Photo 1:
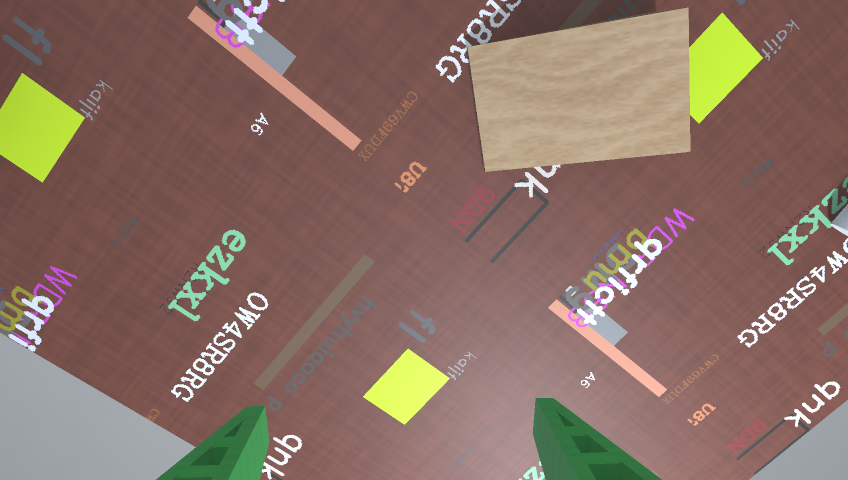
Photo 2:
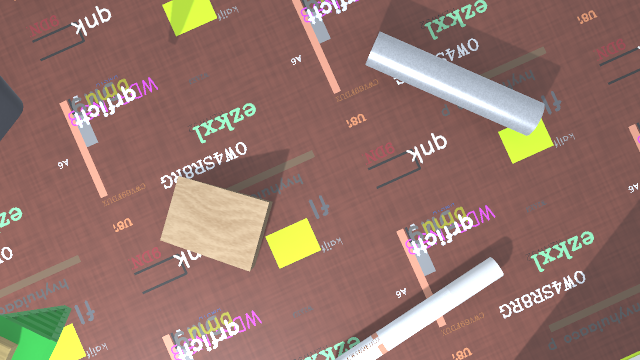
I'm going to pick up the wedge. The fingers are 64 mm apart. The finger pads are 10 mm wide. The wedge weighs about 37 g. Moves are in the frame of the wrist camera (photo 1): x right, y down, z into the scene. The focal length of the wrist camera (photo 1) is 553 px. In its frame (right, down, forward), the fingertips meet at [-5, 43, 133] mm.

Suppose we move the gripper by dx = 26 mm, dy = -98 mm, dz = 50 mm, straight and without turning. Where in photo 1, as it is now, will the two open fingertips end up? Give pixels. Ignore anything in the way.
[389, 73] and [582, 72]

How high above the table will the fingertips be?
40 mm

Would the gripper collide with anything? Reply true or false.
false

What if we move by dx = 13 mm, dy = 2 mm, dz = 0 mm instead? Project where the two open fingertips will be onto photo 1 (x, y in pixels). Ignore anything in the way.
[323, 434] and [588, 426]

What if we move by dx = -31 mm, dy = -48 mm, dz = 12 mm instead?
[160, 223] and [408, 220]

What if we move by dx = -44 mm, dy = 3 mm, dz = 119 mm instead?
[244, 342] and [385, 338]

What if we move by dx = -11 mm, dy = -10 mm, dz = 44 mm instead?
[273, 345] and [474, 341]

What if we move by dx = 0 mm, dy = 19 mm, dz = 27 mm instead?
[294, 459] and [515, 452]
